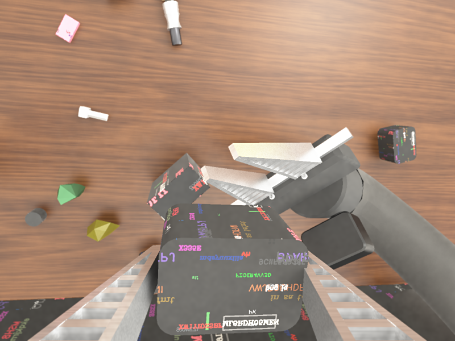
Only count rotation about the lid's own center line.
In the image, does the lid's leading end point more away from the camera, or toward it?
Away
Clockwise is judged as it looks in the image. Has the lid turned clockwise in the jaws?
Yes
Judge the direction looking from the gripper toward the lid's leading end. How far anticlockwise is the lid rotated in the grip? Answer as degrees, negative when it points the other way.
-4.3
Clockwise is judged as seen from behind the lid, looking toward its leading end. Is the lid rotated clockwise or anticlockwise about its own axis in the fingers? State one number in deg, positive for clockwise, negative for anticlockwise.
4.3
